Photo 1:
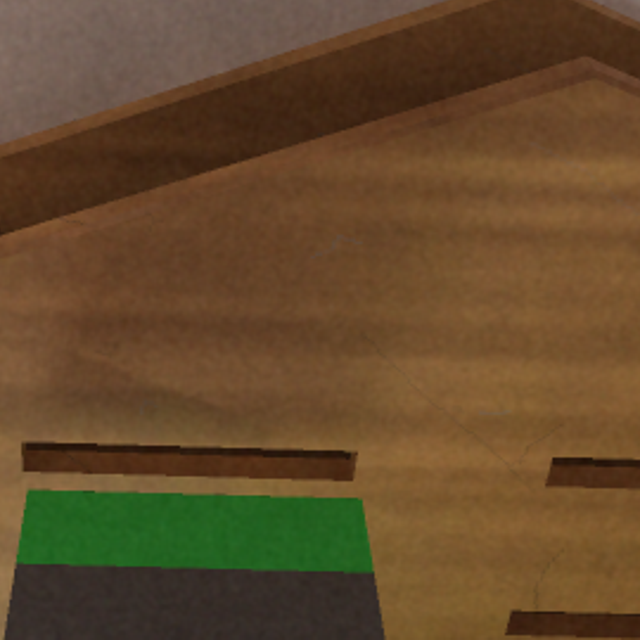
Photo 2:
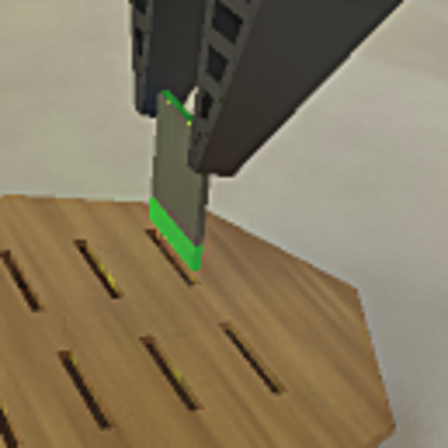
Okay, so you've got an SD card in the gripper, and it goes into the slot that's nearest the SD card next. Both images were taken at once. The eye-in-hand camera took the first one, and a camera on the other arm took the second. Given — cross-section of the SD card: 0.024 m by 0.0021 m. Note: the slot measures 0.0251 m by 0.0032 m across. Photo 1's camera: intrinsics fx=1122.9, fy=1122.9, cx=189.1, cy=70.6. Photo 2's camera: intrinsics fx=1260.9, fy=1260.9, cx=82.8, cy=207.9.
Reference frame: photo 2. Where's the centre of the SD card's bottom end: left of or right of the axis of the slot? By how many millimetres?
0 mm
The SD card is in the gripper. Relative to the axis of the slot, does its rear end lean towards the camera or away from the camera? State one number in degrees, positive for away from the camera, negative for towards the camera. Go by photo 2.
0
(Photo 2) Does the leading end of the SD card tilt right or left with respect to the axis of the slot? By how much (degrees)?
0°
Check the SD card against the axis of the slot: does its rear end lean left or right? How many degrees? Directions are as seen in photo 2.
0°
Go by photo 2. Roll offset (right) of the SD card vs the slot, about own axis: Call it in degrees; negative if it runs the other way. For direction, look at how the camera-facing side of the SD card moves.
0
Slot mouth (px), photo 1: (189, 461)
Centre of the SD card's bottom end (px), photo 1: (194, 502)
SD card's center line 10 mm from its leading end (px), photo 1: (195, 628)
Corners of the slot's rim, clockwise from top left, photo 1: (21, 441), (357, 451), (353, 481), (22, 471)
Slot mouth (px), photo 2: (171, 256)
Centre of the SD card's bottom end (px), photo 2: (173, 243)
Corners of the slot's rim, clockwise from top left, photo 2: (143, 230), (156, 228), (201, 284), (188, 286)
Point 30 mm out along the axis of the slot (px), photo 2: (183, 136)
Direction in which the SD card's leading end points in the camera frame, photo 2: [-0.05, 0.87, 0.49]
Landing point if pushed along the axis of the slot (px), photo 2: (172, 257)
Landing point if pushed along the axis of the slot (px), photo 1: (194, 462)
